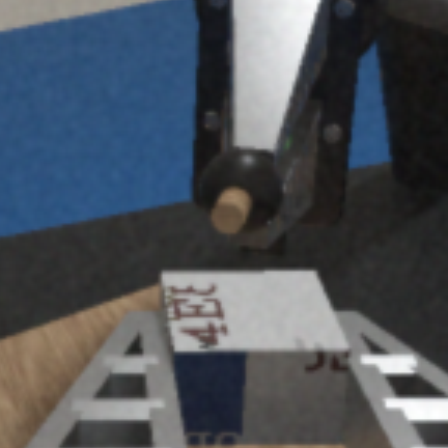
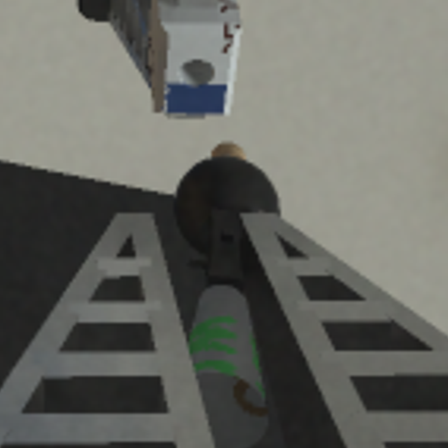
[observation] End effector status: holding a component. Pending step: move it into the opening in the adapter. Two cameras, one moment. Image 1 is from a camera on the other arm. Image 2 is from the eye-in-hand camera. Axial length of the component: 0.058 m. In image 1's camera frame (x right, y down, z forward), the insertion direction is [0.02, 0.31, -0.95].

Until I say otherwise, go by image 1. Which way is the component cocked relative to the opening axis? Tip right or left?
left
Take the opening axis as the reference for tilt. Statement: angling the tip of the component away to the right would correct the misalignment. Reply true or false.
true
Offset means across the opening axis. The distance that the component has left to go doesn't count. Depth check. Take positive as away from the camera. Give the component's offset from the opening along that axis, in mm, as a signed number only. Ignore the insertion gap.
-1.9
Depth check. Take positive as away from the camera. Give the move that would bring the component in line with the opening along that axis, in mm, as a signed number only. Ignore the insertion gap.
+1.9
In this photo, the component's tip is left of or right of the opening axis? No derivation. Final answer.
right
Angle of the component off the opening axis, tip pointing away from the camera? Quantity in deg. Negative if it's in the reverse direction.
-15
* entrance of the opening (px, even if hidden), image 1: (237, 310)
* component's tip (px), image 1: (227, 218)
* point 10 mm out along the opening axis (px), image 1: (226, 273)
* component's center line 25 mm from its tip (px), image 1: (247, 177)
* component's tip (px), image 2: (228, 157)
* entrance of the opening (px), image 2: (196, 73)
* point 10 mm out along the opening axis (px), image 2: (202, 111)
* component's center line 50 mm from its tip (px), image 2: (221, 360)
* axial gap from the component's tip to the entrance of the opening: 22.6 mm
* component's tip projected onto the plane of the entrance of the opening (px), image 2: (211, 65)
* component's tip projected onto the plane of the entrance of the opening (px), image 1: (251, 295)
